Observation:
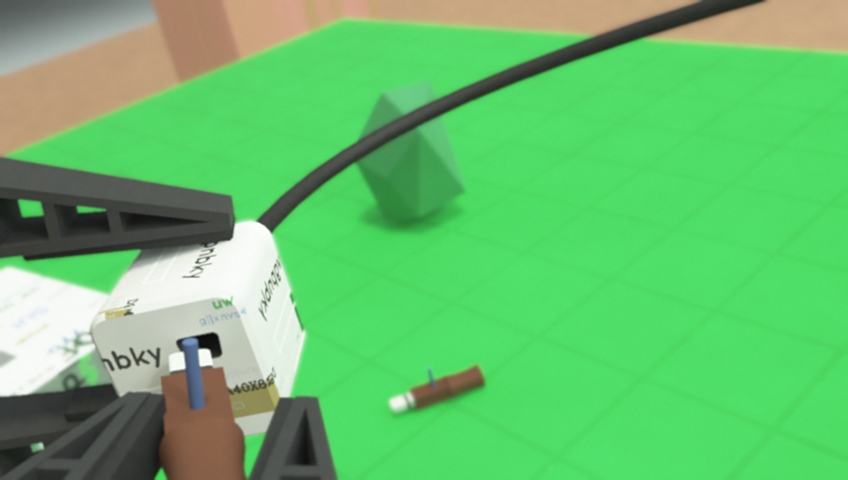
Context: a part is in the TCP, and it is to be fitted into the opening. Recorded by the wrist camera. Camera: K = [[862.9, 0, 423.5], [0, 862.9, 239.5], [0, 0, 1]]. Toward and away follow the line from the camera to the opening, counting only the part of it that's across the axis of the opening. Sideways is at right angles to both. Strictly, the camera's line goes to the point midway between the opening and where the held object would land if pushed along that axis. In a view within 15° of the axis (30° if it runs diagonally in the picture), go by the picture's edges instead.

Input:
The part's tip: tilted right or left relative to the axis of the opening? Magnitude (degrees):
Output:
Left, 14°
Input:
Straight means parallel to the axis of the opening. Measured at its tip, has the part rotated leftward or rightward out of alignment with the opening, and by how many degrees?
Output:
Leftward, 14°
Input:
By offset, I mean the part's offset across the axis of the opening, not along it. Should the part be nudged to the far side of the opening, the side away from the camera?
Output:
No
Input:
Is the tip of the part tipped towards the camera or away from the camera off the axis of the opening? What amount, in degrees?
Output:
Away, 14°
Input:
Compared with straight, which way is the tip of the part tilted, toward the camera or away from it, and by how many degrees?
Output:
Away from the camera, 14°
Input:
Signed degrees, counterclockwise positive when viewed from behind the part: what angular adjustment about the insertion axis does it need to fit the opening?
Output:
+14
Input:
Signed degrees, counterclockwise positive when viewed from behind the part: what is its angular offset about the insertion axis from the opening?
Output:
-14
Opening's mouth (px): (200, 347)
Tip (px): (189, 360)
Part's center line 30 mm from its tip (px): (206, 472)
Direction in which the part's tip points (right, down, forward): [-0.31, -0.32, 0.89]
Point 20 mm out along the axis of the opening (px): (163, 431)
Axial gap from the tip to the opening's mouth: 1.5 mm
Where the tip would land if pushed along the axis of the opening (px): (192, 354)
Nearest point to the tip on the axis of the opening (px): (198, 353)
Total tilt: 19°
